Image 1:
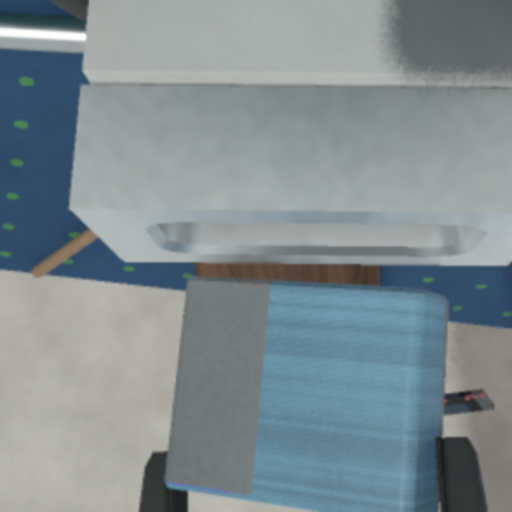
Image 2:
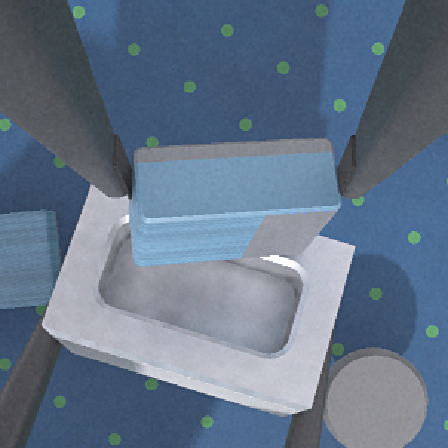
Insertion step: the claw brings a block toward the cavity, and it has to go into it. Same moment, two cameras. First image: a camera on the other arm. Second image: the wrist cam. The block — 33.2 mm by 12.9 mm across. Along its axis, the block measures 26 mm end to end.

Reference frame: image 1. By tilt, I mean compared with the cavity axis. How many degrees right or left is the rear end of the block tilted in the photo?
4° left.
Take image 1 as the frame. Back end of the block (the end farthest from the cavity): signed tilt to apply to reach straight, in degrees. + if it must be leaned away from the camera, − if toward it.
-5°
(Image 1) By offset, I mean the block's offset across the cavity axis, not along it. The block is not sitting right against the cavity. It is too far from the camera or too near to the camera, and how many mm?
Too far from the camera, by 10.7 mm.
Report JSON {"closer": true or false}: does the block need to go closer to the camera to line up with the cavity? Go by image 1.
{"closer": true}
